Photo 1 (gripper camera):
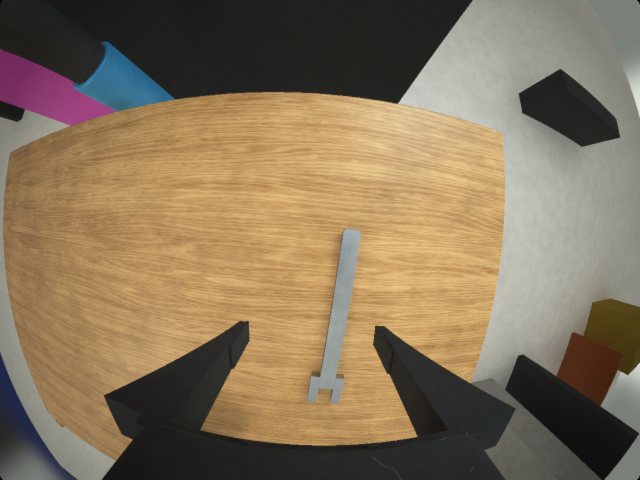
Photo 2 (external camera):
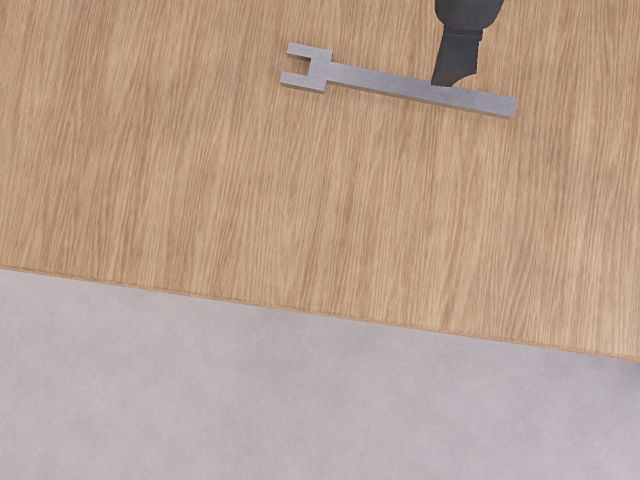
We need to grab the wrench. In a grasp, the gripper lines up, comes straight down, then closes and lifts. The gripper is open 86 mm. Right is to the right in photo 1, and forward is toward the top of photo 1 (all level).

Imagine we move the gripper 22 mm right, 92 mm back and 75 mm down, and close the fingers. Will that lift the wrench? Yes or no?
Yes

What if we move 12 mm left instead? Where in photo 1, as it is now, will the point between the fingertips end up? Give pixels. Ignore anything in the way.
(293, 334)

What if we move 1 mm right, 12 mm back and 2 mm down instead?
(313, 348)

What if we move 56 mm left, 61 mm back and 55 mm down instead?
(255, 363)

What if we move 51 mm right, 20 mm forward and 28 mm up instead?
(399, 321)

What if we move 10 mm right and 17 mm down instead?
(325, 325)

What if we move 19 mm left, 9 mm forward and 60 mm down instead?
(290, 296)

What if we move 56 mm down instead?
(312, 307)

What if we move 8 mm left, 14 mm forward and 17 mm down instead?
(301, 306)
